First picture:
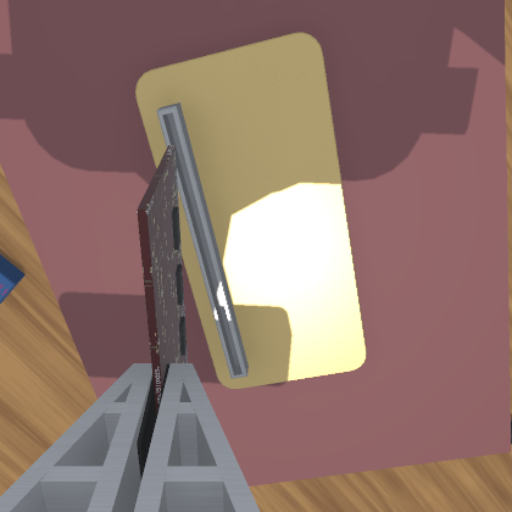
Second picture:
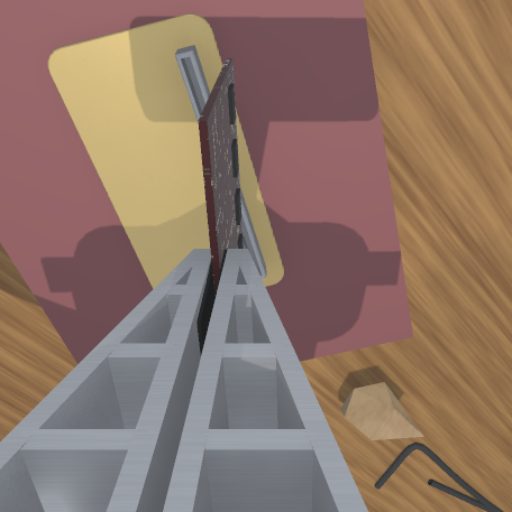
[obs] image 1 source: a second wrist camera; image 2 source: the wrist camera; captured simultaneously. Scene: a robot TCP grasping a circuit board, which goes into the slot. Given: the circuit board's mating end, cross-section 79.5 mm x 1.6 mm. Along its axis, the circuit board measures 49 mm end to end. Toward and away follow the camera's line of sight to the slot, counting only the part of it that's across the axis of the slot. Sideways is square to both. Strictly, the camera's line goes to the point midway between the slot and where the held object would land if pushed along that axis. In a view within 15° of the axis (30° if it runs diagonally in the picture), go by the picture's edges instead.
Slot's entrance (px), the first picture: (206, 258)
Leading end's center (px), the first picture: (181, 300)
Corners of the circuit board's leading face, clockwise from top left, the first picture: (168, 153), (175, 153), (190, 415), (185, 415)
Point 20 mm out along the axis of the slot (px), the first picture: (197, 285)
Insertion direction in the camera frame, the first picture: [0.07, -0.50, 0.86]
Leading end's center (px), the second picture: (238, 198)
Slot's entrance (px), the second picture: (226, 180)
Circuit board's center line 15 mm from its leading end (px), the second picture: (233, 223)
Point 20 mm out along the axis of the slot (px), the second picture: (223, 210)
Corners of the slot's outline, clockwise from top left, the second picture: (181, 61), (190, 58), (261, 274), (254, 275)
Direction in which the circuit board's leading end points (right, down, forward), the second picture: [0.00, -0.53, 0.85]
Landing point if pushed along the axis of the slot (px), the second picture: (239, 168)
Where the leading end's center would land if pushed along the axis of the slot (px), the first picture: (192, 271)
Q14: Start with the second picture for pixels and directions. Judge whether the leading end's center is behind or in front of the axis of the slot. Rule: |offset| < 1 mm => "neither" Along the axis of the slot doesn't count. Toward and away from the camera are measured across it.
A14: In front
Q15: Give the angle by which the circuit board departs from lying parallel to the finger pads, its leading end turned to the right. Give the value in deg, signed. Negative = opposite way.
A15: 0
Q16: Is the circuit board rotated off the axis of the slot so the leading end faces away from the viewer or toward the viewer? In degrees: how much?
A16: 1 degree away
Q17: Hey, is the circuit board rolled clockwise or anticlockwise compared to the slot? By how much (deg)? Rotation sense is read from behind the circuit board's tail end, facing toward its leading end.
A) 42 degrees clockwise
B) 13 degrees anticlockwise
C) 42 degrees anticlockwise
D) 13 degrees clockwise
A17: D
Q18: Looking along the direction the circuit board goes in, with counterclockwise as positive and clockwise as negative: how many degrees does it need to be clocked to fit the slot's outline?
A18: 13°
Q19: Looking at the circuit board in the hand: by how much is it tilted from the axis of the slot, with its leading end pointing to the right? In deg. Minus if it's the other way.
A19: 4
